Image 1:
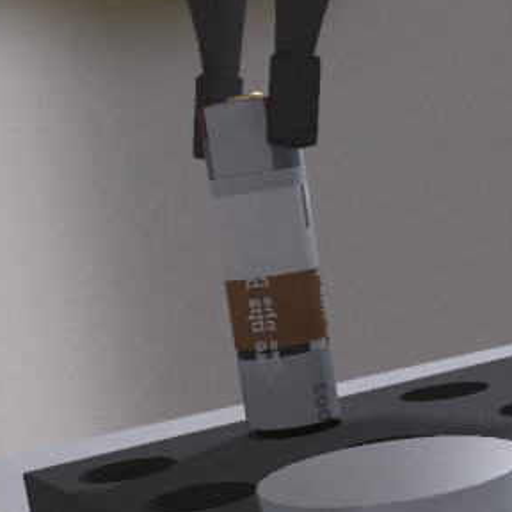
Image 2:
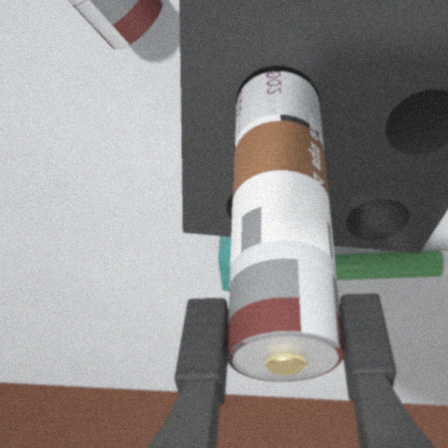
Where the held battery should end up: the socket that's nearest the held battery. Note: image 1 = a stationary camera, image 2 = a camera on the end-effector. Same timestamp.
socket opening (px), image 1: x=294, y=428
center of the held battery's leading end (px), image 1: x=293, y=420
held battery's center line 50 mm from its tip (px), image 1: x=260, y=195
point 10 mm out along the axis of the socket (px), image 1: x=287, y=384
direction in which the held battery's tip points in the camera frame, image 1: [0.15, 0.98, 0.17]
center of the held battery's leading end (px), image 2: x=278, y=108
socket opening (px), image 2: x=278, y=104
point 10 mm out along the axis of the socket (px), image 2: x=278, y=130
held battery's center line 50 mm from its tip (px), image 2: x=283, y=269
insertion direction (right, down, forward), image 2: [-0.04, -0.85, 0.52]
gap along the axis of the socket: 1.8 mm
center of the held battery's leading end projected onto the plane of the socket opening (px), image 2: x=278, y=103
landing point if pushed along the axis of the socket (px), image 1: x=294, y=428
